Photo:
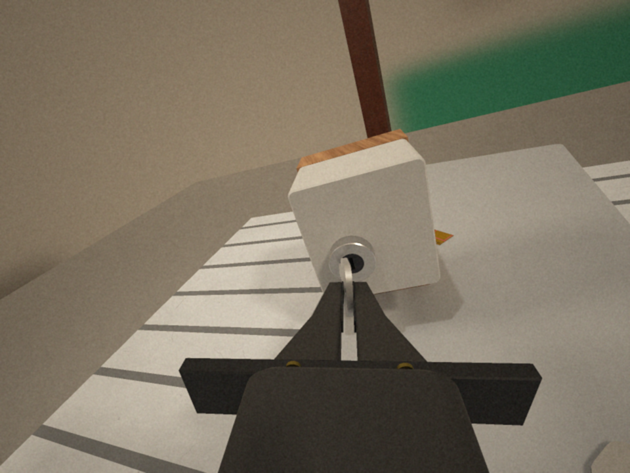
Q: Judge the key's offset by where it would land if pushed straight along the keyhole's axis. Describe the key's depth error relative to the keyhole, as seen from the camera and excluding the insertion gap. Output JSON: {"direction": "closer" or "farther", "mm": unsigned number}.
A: {"direction": "farther", "mm": 2}
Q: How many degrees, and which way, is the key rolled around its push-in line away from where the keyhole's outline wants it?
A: 12° clockwise.
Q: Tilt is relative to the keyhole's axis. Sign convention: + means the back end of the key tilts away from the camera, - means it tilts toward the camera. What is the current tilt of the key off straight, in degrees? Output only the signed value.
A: -20
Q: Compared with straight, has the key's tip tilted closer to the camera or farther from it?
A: Farther from the camera.
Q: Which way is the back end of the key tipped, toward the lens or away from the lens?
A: Toward the lens
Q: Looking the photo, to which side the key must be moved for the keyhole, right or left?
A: Right
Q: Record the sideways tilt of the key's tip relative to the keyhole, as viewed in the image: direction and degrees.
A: Left, 6°
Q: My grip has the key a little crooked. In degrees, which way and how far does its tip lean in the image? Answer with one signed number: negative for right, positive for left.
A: 6°
